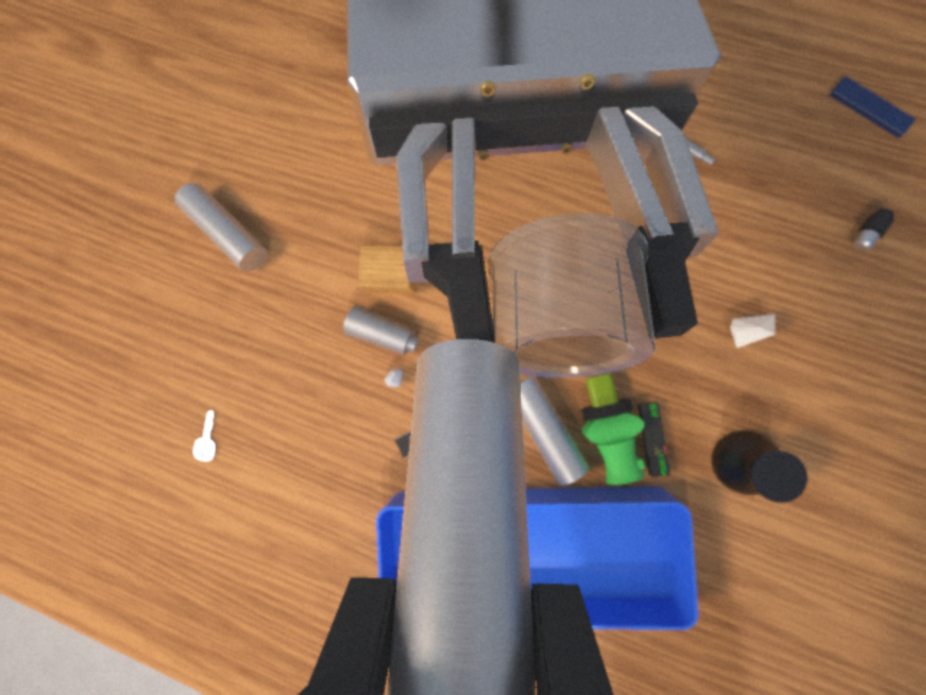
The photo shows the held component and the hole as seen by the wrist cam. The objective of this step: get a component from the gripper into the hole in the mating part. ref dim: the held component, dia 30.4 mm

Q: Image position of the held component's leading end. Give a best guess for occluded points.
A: (468, 366)

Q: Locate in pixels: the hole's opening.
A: (570, 357)

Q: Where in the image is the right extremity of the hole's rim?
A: (627, 356)

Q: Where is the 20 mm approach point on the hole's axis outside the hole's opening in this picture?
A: (575, 424)

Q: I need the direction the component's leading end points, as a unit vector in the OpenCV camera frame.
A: [0.03, -0.86, 0.51]

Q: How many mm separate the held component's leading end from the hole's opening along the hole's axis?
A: 3 mm

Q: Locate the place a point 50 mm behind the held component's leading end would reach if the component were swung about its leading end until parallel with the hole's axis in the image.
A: (464, 551)

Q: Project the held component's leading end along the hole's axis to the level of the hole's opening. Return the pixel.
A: (468, 356)

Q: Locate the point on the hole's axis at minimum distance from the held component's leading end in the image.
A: (571, 367)

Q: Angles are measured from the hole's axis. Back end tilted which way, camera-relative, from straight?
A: Toward the camera.

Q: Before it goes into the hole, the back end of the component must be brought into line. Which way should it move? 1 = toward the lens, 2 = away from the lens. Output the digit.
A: 2

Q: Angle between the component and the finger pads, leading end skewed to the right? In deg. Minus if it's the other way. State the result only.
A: 0
